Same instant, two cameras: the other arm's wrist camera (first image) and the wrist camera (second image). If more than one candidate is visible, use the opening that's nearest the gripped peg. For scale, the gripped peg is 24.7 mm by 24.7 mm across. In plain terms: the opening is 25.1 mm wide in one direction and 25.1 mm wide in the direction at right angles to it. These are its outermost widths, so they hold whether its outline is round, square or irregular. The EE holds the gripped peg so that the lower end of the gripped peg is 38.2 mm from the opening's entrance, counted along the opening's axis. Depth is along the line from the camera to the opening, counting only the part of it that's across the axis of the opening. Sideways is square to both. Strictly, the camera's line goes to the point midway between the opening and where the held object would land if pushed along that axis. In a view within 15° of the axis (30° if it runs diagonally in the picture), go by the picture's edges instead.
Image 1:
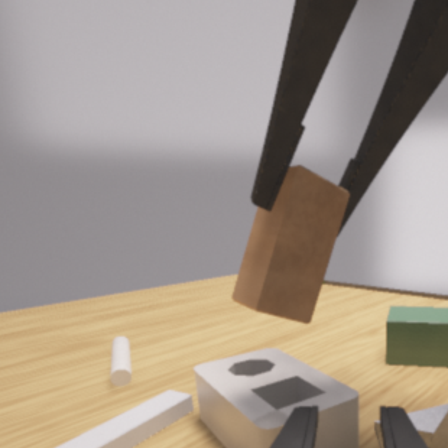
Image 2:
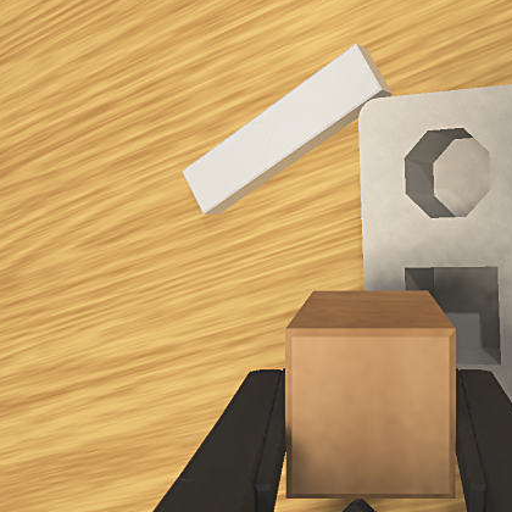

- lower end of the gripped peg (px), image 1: (269, 312)
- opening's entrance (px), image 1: (287, 391)
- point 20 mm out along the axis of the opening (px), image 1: (285, 349)
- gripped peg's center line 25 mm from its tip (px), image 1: (287, 253)
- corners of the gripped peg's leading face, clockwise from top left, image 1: (234, 301), (280, 313), (306, 324), (256, 311)
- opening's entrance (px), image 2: (451, 315)
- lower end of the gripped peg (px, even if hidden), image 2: (370, 347)
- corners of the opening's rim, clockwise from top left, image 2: (404, 267), (497, 266), (501, 365), (407, 361)
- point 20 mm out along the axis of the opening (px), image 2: (428, 325)
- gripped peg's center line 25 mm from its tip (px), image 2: (370, 371)
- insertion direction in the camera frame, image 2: [0.38, -0.01, 0.93]
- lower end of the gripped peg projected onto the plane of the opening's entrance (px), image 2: (425, 323)
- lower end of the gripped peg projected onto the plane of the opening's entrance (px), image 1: (275, 397)
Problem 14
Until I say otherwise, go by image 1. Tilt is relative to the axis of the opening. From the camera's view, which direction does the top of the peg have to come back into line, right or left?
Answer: Left
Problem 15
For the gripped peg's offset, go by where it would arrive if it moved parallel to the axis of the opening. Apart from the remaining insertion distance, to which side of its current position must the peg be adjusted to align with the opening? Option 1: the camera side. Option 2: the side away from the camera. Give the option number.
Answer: 2
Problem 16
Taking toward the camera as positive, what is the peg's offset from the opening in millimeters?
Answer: 5.4 mm
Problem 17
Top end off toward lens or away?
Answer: away
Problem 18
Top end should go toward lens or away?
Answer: toward
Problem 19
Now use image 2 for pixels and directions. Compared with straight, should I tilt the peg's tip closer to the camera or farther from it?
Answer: Closer to the camera.
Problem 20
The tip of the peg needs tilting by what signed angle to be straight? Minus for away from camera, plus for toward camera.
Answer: +20.2°
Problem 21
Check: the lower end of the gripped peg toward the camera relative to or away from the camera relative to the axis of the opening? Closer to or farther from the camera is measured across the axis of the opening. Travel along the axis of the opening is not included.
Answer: away
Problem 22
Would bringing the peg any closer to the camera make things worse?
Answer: No
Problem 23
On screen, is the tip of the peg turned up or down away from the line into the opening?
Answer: up
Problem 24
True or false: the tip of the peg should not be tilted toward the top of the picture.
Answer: True
